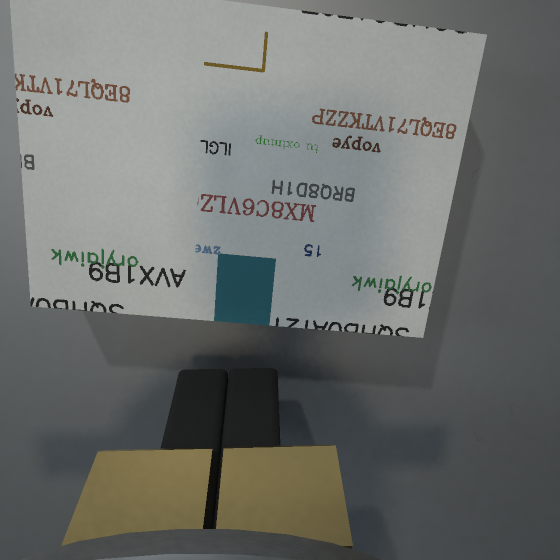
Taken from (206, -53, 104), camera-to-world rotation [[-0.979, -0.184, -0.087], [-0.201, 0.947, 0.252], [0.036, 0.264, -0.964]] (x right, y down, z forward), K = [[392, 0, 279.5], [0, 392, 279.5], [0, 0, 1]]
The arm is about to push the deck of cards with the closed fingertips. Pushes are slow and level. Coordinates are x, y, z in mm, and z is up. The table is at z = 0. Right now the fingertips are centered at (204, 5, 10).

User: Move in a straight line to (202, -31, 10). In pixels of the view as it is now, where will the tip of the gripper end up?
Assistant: (264, 267)

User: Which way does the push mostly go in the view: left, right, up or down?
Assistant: up

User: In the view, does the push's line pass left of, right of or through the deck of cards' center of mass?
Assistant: Right of it

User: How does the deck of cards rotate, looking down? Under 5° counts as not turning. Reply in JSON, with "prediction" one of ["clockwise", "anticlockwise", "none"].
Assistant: {"prediction": "anticlockwise"}
